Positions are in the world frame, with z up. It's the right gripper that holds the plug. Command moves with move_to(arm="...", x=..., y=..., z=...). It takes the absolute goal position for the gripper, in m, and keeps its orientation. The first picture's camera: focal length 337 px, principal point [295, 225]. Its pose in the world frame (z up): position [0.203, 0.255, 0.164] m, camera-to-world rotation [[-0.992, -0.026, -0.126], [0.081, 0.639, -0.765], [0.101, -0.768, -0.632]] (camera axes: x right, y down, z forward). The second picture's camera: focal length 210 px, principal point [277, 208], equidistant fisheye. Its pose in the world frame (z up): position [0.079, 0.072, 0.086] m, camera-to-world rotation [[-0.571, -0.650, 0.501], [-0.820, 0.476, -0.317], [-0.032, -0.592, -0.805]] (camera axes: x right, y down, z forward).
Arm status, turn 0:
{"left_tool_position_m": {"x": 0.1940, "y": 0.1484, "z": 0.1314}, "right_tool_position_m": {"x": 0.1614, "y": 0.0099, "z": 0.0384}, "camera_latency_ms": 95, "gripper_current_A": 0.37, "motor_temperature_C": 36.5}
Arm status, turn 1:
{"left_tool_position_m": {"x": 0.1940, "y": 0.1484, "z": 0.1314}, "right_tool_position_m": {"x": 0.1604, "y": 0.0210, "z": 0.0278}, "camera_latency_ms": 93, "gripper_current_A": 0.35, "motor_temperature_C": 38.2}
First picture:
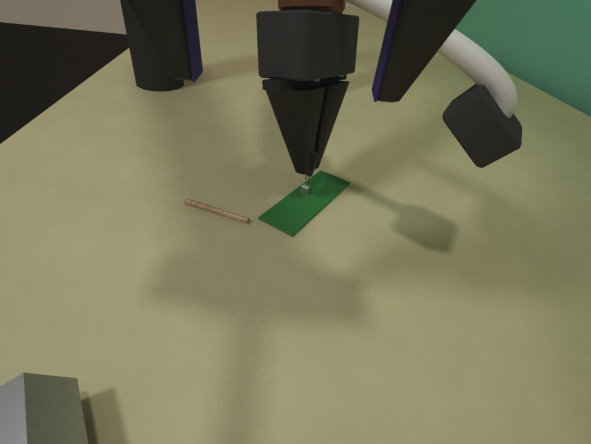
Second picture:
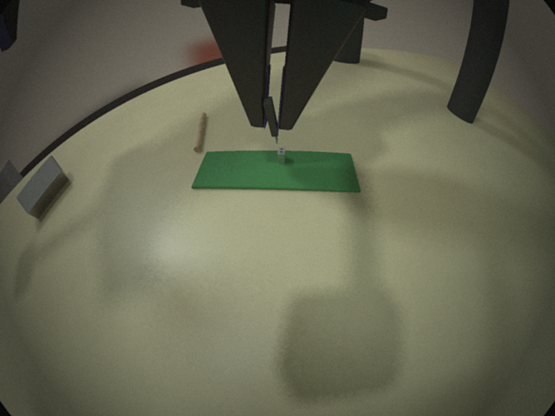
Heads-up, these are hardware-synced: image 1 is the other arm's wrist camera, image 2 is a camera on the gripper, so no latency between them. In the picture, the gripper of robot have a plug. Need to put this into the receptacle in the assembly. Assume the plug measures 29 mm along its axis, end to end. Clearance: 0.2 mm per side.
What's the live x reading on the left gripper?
0.1940

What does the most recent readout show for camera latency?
93 ms

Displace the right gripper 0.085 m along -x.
move_to(arm="right", x=0.0754, y=0.0210, z=0.0278)
